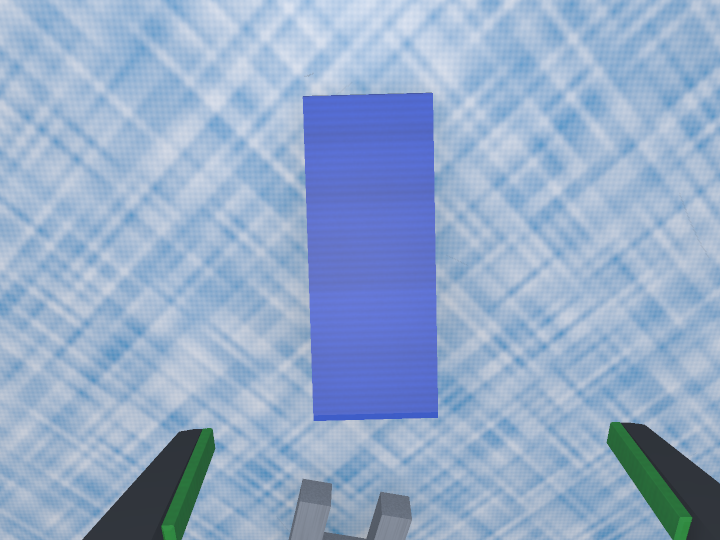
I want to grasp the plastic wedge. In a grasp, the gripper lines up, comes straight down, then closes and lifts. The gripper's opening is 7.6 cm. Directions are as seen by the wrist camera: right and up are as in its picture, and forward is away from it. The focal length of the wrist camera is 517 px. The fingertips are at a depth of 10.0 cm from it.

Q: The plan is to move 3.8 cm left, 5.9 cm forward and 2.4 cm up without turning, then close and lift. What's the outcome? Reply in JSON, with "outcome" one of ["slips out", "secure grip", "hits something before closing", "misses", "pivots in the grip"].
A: {"outcome": "hits something before closing"}

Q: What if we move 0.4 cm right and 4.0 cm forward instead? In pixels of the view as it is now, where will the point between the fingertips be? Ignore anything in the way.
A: (411, 387)

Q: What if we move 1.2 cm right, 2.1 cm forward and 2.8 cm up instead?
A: (451, 288)
